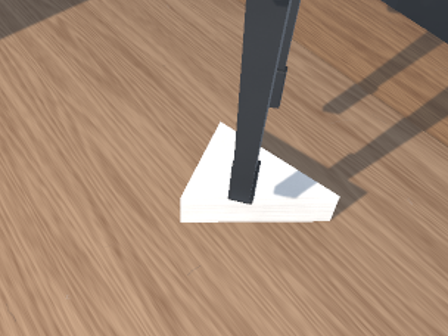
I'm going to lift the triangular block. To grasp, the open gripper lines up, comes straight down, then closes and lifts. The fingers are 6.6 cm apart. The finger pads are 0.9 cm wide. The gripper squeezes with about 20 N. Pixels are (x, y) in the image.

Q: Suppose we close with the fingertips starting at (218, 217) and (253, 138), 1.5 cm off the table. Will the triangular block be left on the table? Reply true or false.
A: false
